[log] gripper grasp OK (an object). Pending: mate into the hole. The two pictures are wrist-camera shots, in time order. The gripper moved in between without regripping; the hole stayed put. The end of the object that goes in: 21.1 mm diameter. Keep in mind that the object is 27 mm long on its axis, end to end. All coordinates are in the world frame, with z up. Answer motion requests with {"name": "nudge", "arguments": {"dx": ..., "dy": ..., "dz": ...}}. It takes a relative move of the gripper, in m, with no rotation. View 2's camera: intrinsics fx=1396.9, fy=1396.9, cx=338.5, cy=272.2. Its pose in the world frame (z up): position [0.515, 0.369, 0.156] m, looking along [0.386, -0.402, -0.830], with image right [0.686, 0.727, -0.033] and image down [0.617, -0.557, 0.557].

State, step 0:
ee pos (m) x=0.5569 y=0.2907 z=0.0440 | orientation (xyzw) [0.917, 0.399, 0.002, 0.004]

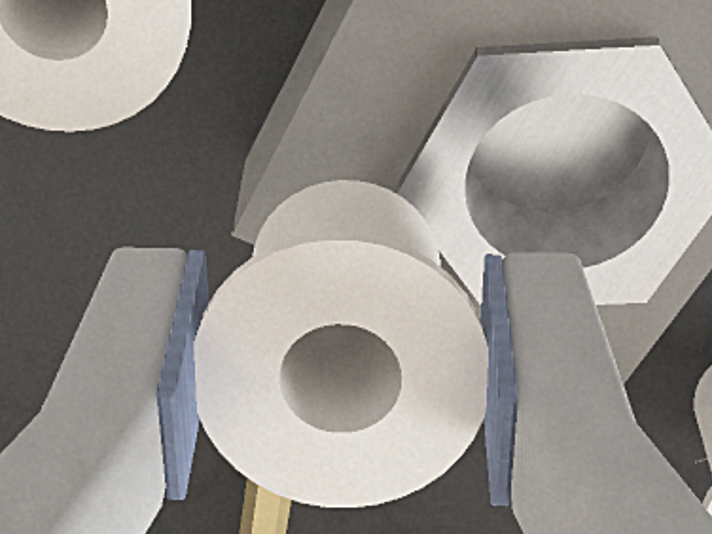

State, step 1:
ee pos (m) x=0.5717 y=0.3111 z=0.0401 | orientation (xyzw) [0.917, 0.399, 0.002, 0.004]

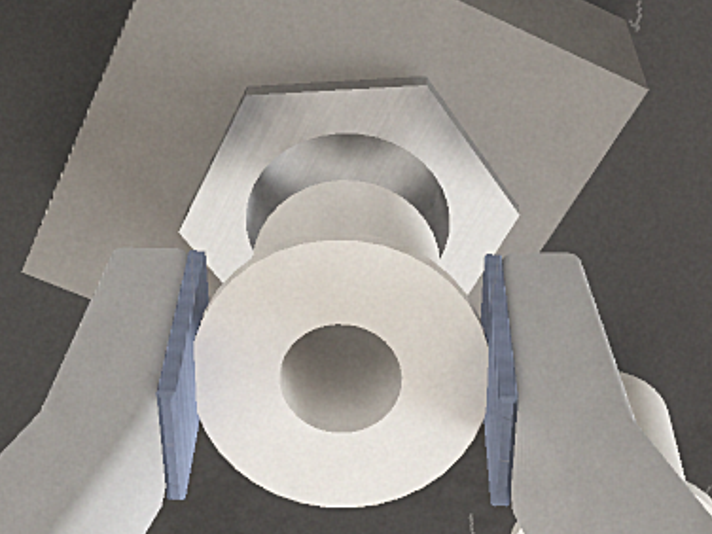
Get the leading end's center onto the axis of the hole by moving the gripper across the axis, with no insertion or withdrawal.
{"name": "nudge", "arguments": {"dx": -0.0018, "dy": 0.0017, "dz": 0.0000}}
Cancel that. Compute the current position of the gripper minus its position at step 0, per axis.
x=0.0148 y=0.0204 z=-0.0039
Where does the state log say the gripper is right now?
x=0.5717 y=0.3111 z=0.0401
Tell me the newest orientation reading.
[0.917, 0.399, 0.002, 0.004]
